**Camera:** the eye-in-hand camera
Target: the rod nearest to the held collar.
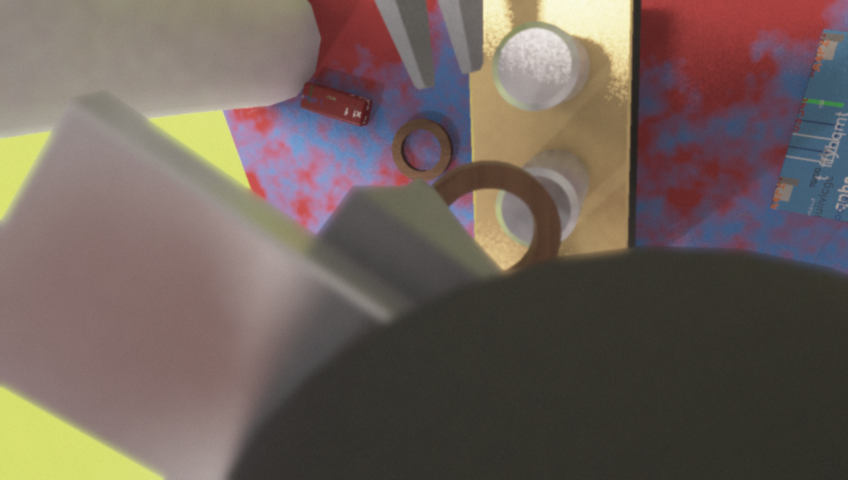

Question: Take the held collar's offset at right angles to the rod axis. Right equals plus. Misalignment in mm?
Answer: -9.5 mm

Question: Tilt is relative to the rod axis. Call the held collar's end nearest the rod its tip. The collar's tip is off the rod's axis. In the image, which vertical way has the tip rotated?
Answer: Up

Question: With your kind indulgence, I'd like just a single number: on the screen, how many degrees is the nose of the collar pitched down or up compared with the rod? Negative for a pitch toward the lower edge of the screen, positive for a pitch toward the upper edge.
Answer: +5°

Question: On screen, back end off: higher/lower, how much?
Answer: Lower, 5°

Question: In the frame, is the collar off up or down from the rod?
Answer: down

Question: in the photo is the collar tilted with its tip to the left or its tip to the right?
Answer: left
